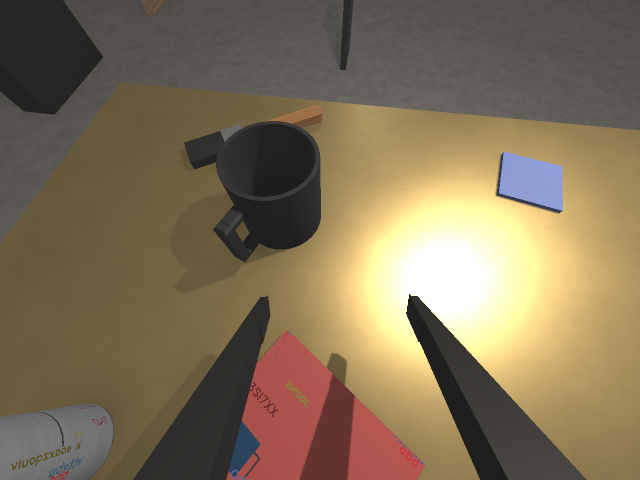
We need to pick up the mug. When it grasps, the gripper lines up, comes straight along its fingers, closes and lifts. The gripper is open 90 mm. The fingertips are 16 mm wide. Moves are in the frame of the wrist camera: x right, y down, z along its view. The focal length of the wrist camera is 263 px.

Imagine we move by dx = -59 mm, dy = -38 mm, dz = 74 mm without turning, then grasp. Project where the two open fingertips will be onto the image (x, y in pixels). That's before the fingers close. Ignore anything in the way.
(221, 245) and (317, 244)

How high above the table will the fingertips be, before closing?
21 mm

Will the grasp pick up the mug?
Yes.
